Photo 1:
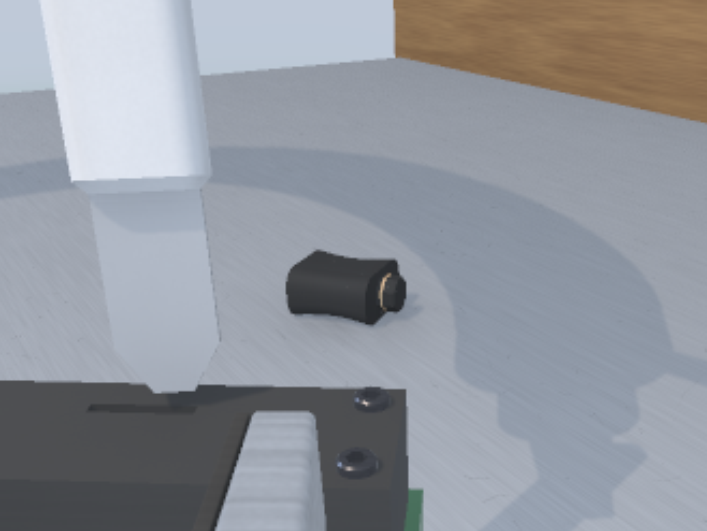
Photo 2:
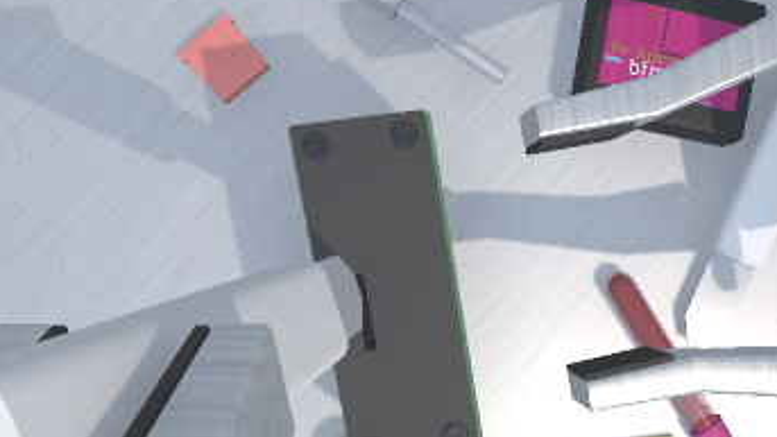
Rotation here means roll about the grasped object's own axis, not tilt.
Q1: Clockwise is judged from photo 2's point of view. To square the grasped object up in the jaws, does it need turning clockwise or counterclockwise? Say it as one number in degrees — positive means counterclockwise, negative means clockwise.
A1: -16
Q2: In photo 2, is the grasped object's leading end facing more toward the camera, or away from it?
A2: Away
